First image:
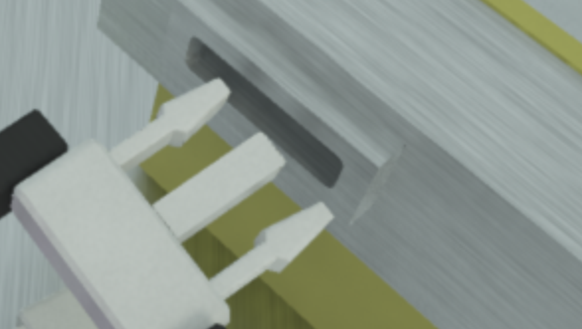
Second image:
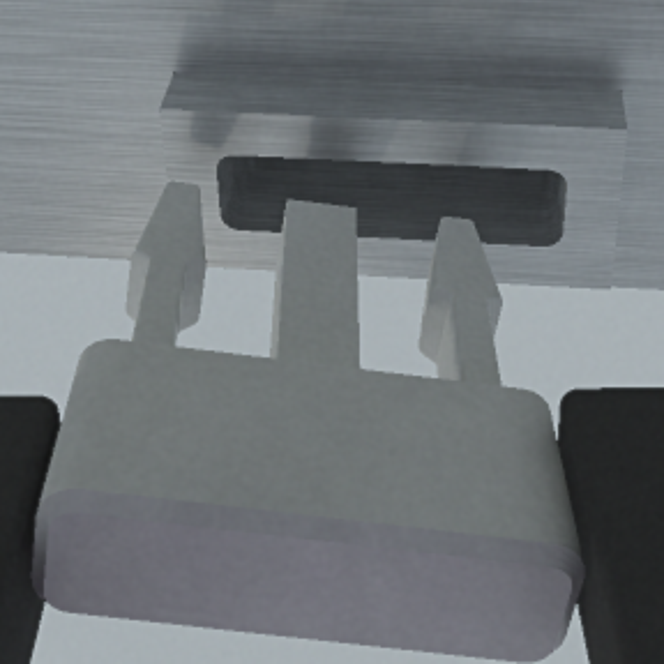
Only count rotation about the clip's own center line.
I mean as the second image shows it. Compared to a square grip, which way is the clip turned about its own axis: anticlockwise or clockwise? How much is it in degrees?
Clockwise, 9.7°
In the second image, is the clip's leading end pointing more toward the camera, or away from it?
Away
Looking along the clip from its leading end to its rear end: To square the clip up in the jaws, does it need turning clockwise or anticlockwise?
Clockwise
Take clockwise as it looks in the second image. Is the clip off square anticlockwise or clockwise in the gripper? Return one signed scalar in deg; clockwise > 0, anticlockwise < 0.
9.7
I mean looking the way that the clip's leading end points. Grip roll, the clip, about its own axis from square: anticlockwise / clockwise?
Clockwise
